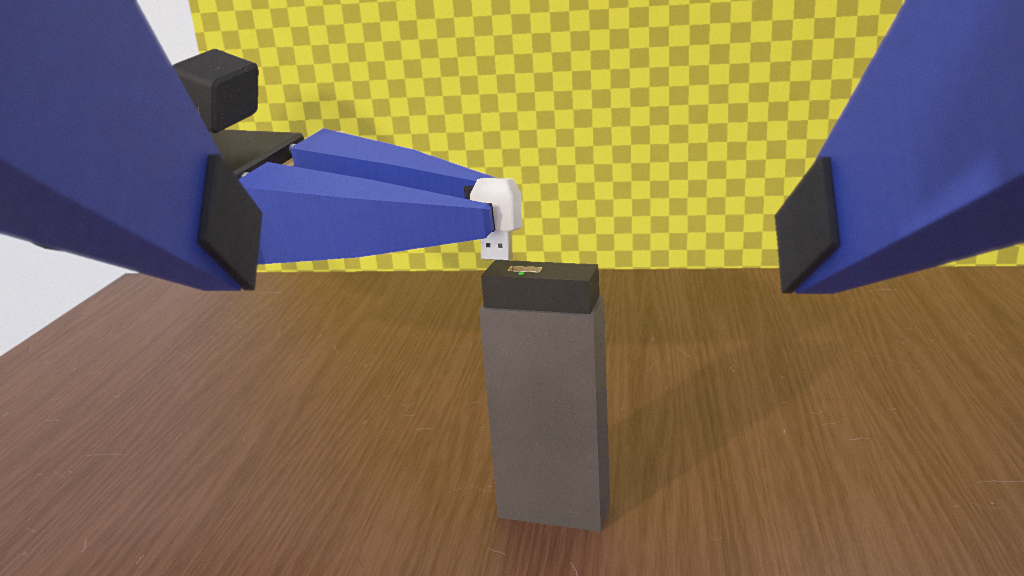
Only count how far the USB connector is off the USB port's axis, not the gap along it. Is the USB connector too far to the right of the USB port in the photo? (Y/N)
N
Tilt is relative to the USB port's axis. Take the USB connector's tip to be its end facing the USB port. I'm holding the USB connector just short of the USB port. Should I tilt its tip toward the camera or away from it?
Away from the camera.
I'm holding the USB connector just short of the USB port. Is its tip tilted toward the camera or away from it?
Toward the camera.
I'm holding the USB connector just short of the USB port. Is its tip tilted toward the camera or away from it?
Toward the camera.
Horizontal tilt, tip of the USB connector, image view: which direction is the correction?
Right
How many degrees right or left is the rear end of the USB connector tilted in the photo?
3° right.
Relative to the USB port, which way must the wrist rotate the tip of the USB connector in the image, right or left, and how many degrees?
Right, 3 degrees
